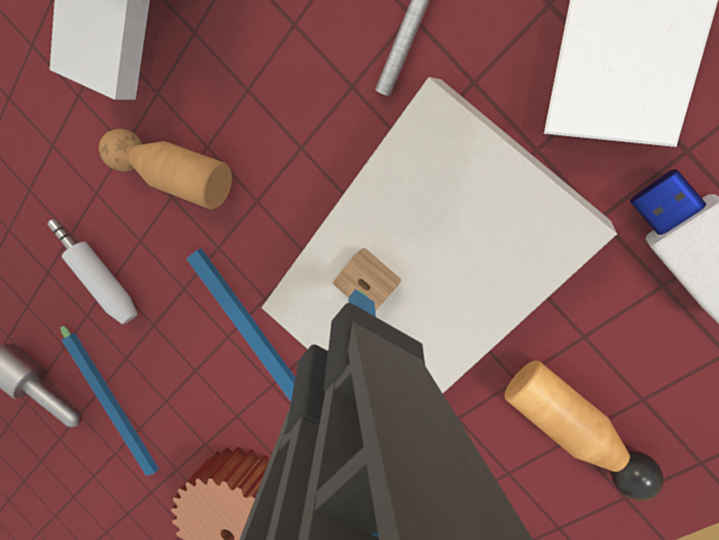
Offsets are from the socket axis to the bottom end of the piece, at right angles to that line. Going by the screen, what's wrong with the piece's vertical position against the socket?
It's high
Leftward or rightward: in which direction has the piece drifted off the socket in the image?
Rightward
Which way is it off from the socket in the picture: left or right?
Right
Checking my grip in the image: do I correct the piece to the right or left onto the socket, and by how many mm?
Left, 2.1 mm
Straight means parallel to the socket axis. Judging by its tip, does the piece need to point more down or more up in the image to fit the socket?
down
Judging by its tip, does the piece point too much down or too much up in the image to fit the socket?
up
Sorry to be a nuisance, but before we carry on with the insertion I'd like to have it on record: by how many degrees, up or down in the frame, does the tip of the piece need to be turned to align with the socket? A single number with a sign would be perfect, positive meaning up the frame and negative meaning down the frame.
-3°
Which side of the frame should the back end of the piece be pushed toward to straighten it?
Left
